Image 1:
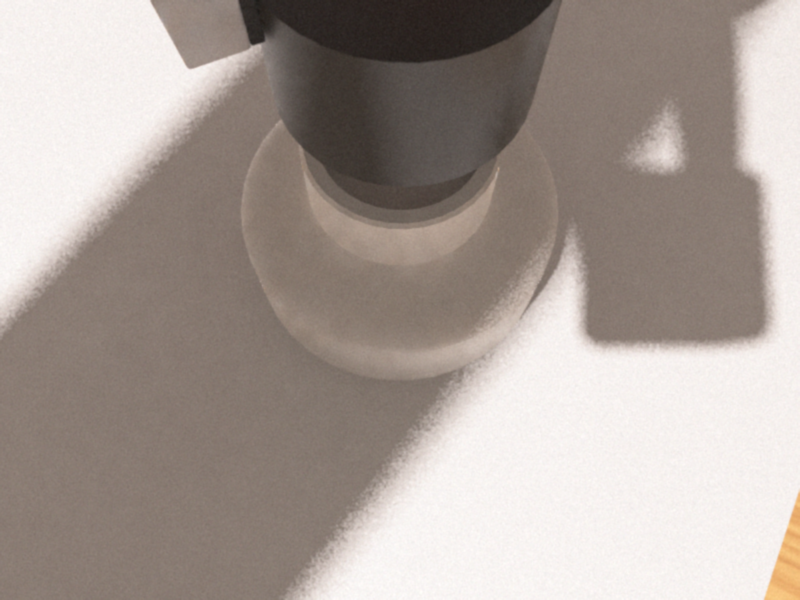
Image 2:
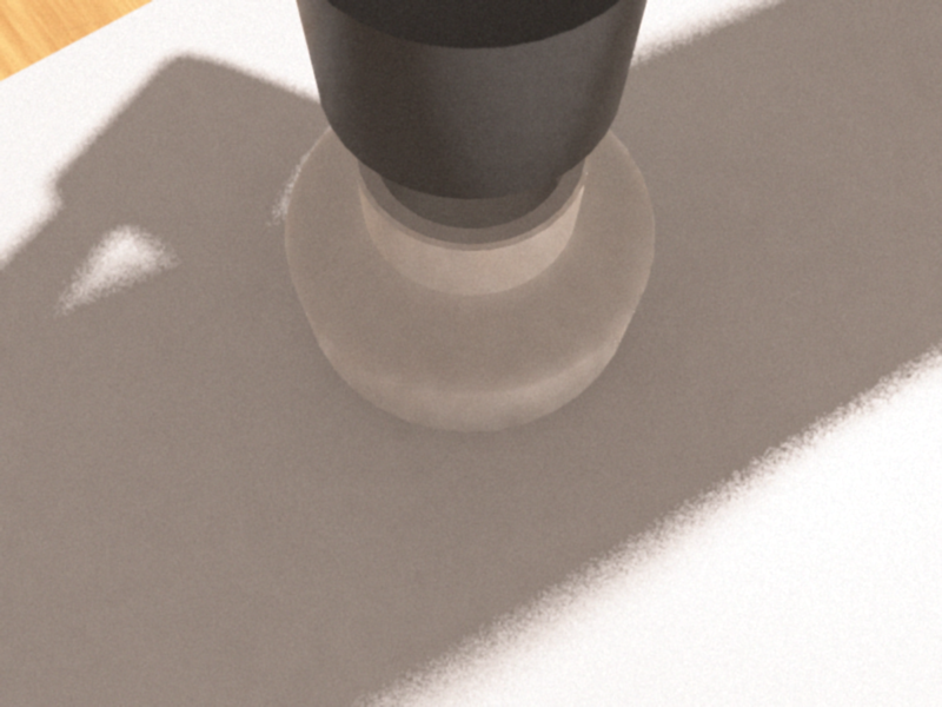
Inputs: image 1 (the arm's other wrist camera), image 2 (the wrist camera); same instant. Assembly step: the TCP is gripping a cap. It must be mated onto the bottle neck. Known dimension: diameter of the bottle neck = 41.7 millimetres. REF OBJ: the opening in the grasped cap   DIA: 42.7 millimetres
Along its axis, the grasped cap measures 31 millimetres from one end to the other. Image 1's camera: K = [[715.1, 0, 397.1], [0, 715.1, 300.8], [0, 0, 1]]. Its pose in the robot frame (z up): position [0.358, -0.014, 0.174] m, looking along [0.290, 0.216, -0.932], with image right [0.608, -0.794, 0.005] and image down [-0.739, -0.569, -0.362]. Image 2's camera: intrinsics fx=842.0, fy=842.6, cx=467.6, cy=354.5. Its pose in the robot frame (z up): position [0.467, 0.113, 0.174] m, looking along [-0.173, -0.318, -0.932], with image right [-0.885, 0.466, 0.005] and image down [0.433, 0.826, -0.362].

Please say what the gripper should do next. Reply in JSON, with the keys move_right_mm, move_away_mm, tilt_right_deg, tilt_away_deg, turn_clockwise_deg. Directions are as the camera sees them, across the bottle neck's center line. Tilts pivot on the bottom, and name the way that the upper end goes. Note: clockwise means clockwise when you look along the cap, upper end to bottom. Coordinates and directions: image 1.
{"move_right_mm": -0.2, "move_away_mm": -0.1, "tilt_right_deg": 0, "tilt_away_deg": 0, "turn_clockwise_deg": 0}
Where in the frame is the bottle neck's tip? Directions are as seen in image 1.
(400, 135)
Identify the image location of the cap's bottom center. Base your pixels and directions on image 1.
(403, 72)
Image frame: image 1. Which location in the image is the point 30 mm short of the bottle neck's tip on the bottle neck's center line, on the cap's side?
(402, 29)
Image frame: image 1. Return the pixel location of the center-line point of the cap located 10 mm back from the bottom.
(404, 32)
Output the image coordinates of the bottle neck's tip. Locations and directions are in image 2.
(471, 142)
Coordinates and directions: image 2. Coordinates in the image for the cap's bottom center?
(470, 67)
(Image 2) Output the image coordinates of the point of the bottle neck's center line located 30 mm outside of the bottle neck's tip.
(473, 15)
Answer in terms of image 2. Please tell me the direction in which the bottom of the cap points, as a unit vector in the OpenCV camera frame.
[-0.01, 0.36, 0.93]
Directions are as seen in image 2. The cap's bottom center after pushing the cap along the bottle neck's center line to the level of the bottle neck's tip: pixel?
(469, 142)
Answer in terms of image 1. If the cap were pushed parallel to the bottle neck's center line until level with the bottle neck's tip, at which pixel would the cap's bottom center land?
(402, 134)
